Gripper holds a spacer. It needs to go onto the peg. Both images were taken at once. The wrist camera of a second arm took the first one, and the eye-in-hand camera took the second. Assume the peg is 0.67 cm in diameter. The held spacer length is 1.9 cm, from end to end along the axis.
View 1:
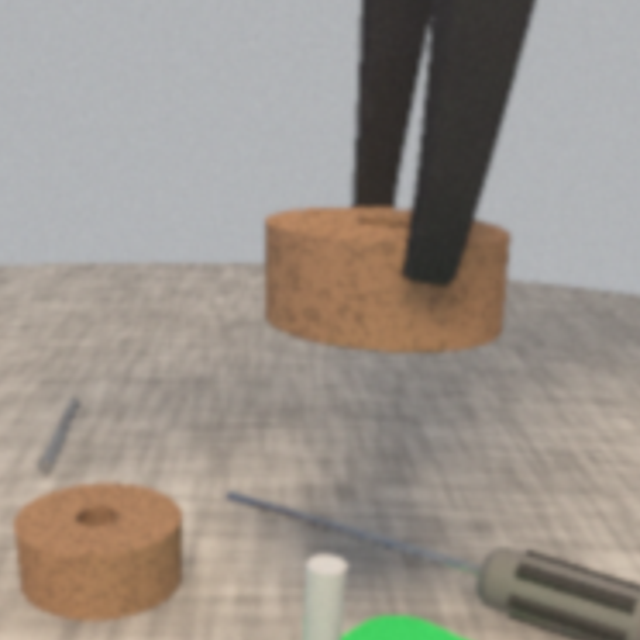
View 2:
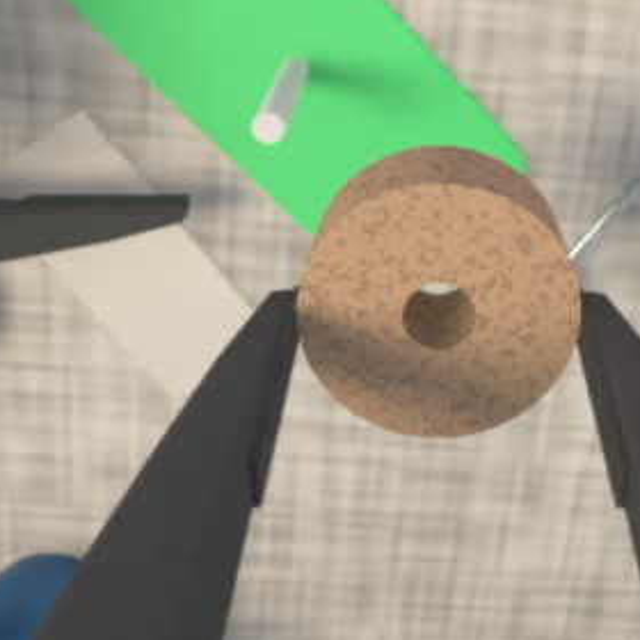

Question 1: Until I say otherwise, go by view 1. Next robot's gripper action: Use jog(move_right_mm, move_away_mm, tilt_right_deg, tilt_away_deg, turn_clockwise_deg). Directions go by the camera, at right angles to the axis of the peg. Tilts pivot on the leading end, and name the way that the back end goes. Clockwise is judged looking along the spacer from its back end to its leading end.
jog(-6.7, -36.4, 1, 2, 0)
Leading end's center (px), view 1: x=383, y=319
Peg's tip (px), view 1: x=327, y=564
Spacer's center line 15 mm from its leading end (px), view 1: x=387, y=241
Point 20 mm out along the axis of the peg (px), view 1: x=334, y=452
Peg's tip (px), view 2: x=268, y=128
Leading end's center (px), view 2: x=438, y=264
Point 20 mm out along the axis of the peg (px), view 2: x=251, y=163
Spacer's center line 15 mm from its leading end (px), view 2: x=439, y=305
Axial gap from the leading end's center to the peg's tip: 33.8 mm
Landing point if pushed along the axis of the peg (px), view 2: x=433, y=190
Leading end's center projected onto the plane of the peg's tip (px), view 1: x=370, y=483
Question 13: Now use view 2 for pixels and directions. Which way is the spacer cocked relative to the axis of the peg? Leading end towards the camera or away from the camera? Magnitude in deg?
Away, 1 deg
